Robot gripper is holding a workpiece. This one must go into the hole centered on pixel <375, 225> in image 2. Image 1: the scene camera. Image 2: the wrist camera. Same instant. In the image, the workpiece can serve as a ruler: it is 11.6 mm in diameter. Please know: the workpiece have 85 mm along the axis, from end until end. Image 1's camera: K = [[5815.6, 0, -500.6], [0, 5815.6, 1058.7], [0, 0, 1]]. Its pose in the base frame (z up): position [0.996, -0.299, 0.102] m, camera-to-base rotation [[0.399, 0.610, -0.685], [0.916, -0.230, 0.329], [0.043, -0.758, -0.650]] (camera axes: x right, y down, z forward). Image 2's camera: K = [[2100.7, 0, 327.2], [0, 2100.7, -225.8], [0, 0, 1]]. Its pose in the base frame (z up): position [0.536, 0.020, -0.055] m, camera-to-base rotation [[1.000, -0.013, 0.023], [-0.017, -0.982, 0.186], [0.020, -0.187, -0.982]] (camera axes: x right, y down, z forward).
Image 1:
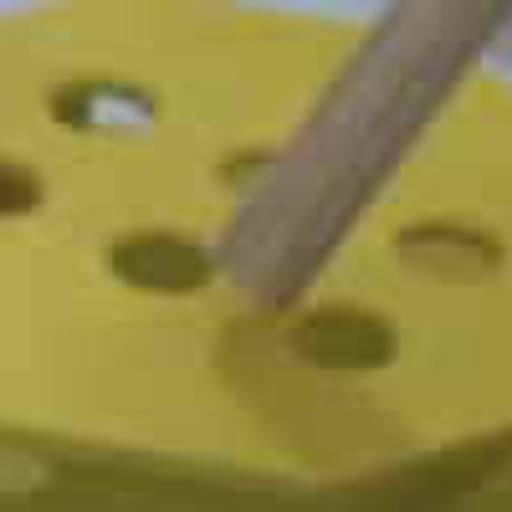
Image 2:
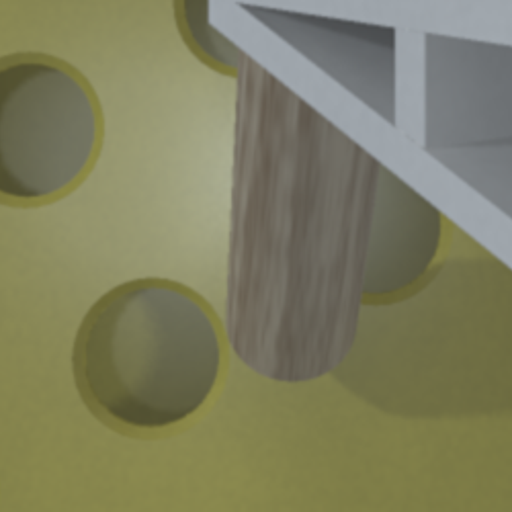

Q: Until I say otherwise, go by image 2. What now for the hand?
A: Swing the workpiece's rear end 2° left and 31° toward the bottom of the picture, pivoting on its tip. Move the workpiece 0.77 cm right and 0.81 cm toward the top of the picture. Then guide it straight in.
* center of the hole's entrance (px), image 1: [341, 335]
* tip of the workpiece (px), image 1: [248, 279]
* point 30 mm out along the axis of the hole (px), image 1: [379, 100]
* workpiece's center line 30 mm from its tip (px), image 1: [411, 60]
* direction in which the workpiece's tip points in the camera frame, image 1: [-0.53, 0.74, 0.42]
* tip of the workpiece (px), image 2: [291, 320]
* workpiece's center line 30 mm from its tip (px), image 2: [309, 135]
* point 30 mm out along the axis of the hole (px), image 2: [392, 235]
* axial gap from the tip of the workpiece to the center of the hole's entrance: 0.43 cm
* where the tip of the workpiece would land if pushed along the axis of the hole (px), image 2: [291, 317]
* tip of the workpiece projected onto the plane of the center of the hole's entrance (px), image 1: [243, 312]
